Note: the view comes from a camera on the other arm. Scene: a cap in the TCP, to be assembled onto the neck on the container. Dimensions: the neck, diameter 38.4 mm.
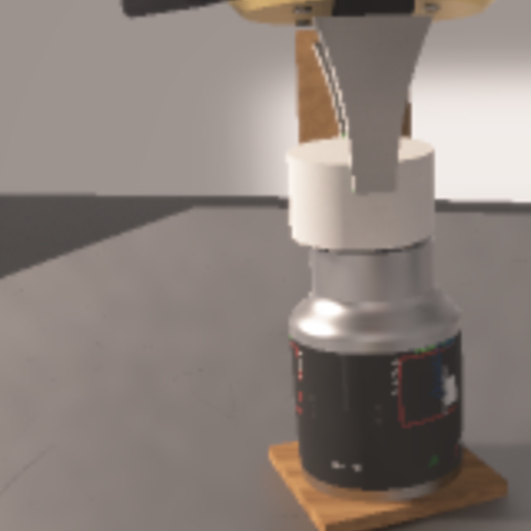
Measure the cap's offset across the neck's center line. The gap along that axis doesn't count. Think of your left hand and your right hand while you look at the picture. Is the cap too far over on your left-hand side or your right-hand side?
It's too far over on the left-hand side.
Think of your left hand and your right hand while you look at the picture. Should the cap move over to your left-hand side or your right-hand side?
It should move over to the right-hand side.
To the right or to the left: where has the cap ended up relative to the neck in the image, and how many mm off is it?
To the left, 2.7 mm
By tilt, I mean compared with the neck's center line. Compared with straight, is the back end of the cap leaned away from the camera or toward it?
Toward the camera
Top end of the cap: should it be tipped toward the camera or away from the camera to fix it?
away
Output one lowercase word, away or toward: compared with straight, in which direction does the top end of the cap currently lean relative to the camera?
toward
